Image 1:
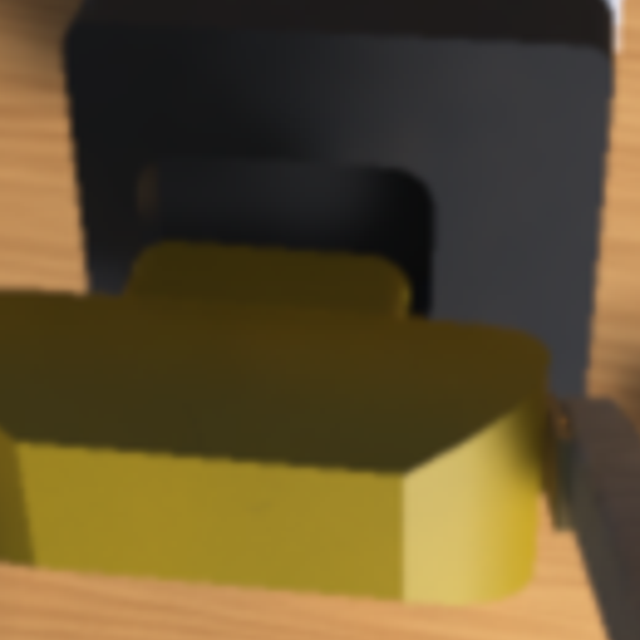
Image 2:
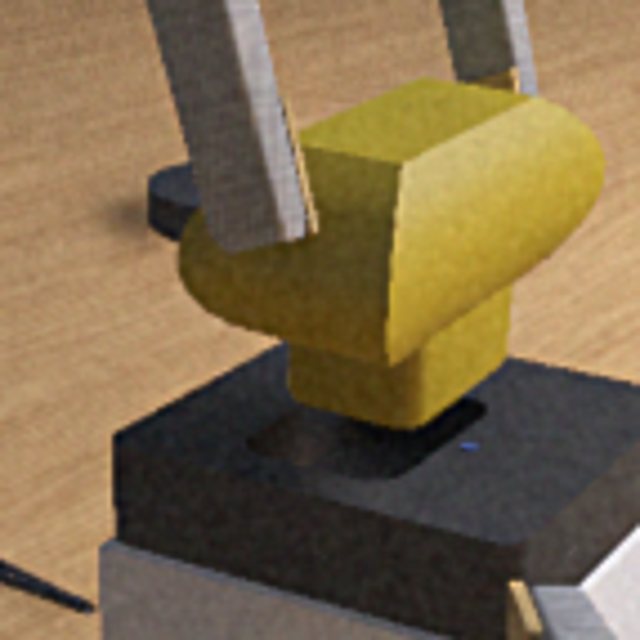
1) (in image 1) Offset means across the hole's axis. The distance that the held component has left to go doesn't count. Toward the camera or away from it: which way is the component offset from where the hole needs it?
Away
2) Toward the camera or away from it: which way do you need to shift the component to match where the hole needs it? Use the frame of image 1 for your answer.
Toward
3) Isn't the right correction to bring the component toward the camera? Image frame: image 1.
Yes
